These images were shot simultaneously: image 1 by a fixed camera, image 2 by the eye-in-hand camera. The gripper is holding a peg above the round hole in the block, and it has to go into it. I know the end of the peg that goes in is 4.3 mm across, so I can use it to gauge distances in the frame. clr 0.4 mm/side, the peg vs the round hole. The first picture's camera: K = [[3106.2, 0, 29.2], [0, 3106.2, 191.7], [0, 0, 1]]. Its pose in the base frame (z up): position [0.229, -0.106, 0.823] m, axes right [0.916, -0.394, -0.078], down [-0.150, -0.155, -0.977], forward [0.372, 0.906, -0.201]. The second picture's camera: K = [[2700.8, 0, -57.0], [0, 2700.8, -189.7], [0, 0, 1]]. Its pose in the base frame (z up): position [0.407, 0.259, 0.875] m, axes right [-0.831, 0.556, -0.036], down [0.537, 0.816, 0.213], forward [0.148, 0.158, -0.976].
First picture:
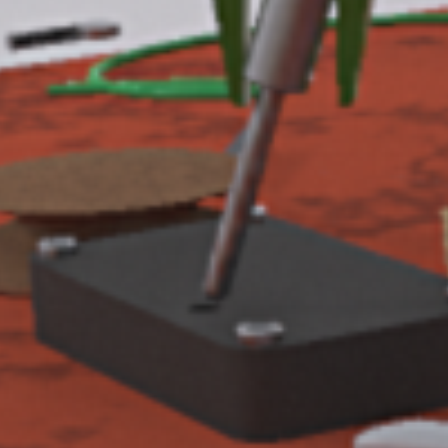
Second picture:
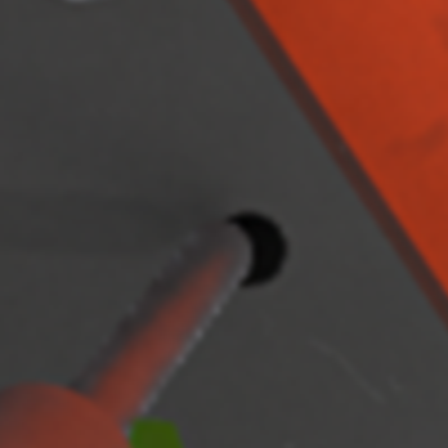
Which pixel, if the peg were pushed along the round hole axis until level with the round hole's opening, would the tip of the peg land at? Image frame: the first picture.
(213,309)

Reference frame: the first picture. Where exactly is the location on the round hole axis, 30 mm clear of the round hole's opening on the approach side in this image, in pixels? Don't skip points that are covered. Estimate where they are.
(192,120)

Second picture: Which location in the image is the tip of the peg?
(227,242)

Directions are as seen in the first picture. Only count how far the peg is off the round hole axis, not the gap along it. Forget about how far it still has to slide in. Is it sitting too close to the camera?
Yes

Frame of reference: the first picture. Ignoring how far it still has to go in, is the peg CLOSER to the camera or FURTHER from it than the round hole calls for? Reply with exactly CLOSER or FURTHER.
CLOSER

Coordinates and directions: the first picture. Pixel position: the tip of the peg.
(213,300)

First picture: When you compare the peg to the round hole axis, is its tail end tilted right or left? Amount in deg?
Right, 19°

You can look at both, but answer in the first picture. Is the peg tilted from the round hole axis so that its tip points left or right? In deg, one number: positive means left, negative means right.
19

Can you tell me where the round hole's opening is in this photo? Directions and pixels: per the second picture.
(247,250)

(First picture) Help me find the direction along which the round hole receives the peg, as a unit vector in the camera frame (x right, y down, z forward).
[0.08, 0.98, 0.20]

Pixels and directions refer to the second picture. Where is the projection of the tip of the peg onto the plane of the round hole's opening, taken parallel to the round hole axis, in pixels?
(225,234)

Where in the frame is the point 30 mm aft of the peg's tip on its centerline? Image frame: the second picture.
(83,429)

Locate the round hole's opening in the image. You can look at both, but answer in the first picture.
(205,308)
